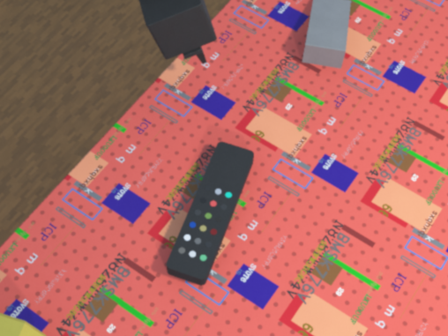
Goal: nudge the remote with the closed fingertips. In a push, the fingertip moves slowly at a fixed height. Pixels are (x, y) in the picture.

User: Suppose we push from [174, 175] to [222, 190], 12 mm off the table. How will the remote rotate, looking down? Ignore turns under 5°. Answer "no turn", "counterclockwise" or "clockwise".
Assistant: clockwise
